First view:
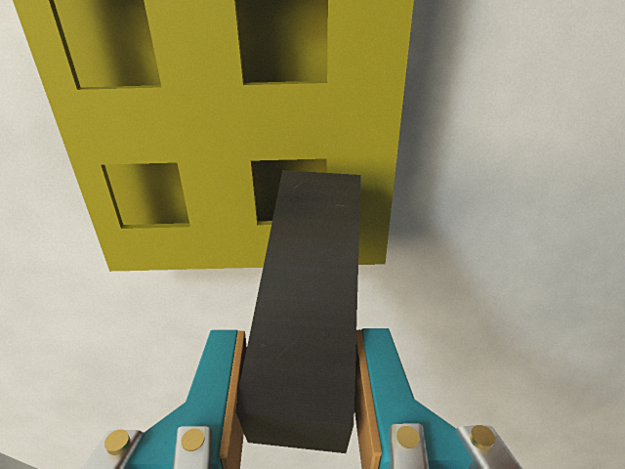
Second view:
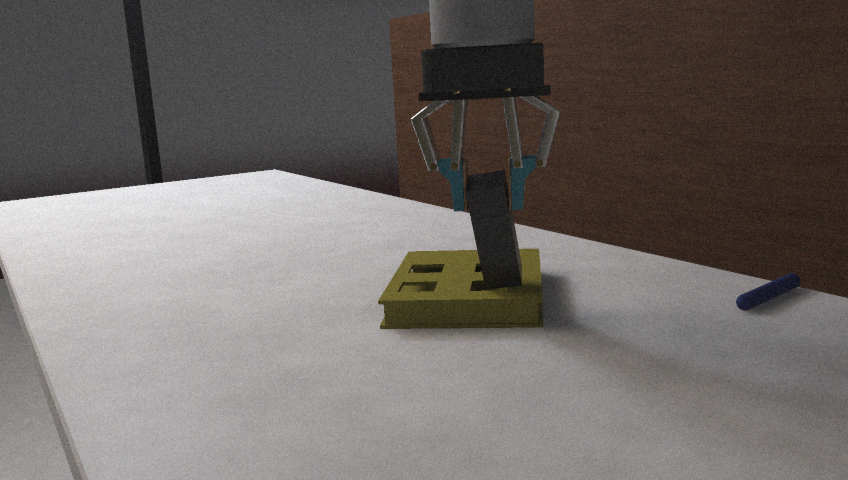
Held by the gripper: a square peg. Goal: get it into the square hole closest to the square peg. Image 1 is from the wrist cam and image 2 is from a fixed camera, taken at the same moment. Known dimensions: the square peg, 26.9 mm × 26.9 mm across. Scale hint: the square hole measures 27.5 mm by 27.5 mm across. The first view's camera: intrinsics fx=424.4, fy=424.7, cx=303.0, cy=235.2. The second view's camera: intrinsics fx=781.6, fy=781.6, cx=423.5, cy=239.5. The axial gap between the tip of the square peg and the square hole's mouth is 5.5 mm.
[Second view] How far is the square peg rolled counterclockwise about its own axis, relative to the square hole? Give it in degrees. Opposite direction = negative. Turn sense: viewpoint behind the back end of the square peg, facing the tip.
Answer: -1
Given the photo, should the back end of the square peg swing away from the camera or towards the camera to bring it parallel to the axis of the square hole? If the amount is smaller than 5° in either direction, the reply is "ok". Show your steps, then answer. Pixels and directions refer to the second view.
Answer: If it were straight, the square peg would be seen about 75° from end-on
It's seen about 59° from end-on
Its back end leans 75 - 59 = 16° towards the camera, so its tip points away from the camera
So: away
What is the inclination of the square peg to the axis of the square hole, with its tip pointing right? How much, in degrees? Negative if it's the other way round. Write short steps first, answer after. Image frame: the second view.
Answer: Tip at (504, 278)
50 mm back along its center line: (492, 219)
If it were straight, that would be at (501, 212)
The difference has a component of 9.4 px left
At about 1.39 px/mm, that's 9.4 / 1.39 = 6.8 mm
Its back end leans asin(6.8 / 50) = 8° that way, so its tip points right
So: 8
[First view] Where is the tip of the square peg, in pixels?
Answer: (320, 199)
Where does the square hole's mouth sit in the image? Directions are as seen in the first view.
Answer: (290, 193)
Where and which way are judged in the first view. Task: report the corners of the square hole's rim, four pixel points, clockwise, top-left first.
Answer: (250, 160), (327, 158), (326, 223), (257, 225)
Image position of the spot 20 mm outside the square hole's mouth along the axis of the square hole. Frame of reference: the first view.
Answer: (289, 221)
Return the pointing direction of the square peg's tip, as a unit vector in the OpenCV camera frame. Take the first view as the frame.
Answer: [0.10, -0.77, 0.63]
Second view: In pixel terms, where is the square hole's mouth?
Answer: (489, 285)
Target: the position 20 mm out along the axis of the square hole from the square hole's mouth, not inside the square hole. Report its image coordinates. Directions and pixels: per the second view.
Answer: (488, 259)
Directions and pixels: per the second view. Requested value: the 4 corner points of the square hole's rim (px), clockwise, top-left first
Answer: (472, 280), (508, 280), (507, 290), (469, 290)
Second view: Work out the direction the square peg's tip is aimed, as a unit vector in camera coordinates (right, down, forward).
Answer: [0.21, 0.86, 0.46]
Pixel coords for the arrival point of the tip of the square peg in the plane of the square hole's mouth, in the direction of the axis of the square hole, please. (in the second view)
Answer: (504, 285)
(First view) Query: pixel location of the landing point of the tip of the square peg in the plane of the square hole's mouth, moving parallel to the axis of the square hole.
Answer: (320, 192)
